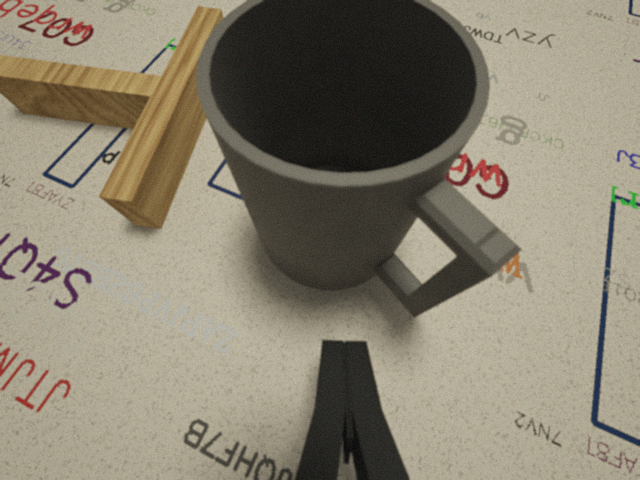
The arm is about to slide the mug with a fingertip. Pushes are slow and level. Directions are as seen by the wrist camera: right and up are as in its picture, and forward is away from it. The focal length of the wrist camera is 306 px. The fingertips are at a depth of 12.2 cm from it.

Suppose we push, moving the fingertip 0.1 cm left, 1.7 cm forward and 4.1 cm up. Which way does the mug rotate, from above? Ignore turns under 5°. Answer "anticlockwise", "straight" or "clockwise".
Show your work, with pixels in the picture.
The push goes from (343, 354) to (338, 249).
In the picture, it goes mostly up.
The center of mass is at (341, 188). Projected to the push's height, it's at (339, 204).
The push's line passes through the center of mass.
Pushing up, through the center of mass, slides it with almost no turn.
Answer: straight
